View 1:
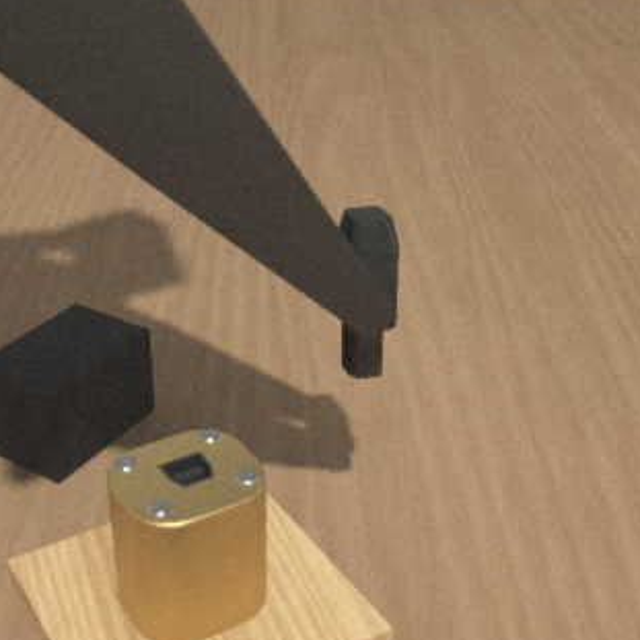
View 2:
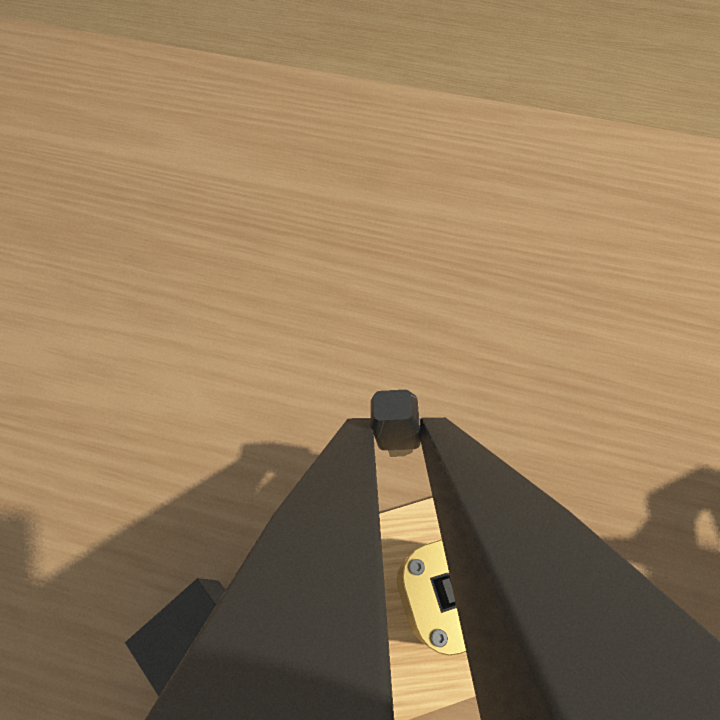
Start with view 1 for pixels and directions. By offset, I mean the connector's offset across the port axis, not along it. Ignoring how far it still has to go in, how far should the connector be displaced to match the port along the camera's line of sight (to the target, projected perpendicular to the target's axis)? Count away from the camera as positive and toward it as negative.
-24 mm
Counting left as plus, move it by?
37 mm
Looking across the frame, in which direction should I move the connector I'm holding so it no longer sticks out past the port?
To the left.
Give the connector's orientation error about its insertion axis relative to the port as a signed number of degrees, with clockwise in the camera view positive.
16°
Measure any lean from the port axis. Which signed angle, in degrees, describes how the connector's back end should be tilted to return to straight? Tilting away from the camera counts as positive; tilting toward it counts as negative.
-7°
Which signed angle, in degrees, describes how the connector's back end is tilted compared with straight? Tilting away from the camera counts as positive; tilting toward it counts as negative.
+7°
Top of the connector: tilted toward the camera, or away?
Away
